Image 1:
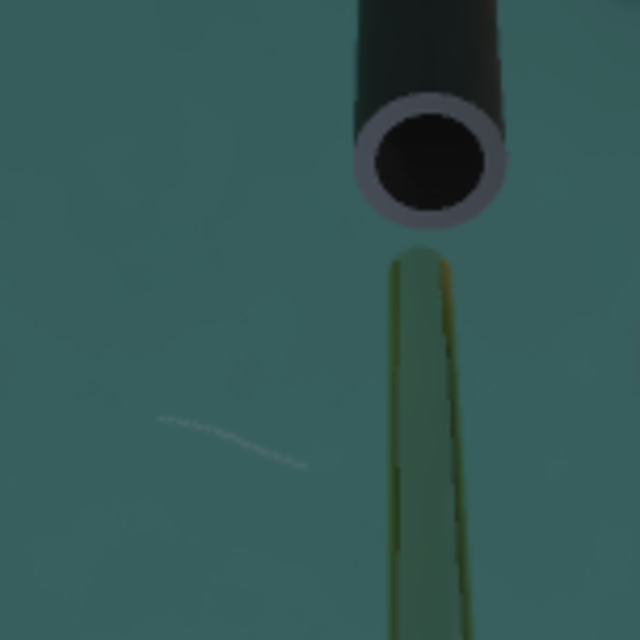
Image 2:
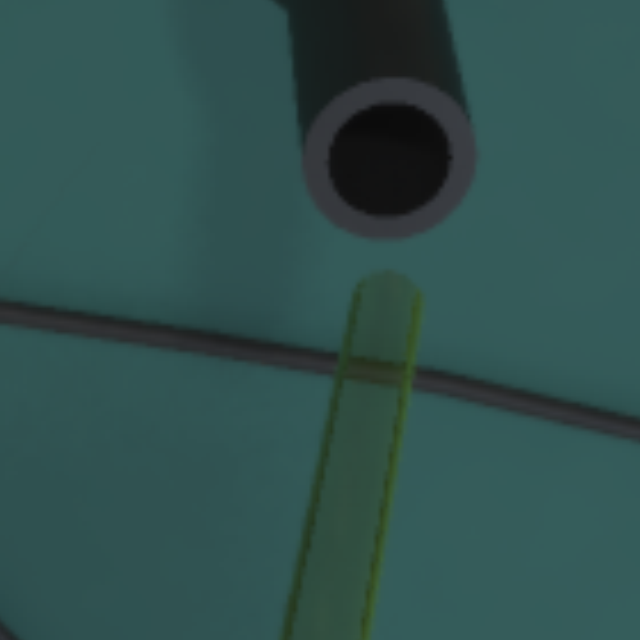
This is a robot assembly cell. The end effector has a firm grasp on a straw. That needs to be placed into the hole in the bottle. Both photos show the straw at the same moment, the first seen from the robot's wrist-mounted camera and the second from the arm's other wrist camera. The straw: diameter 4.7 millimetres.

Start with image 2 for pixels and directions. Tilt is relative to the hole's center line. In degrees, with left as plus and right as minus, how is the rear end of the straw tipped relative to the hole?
+8°
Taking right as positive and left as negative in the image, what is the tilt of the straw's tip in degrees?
8°
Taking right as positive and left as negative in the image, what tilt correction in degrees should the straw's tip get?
-8°
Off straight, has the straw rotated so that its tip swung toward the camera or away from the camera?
Away from the camera
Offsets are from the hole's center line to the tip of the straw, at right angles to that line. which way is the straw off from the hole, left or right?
left
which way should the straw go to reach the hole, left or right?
right
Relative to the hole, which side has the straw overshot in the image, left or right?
Left
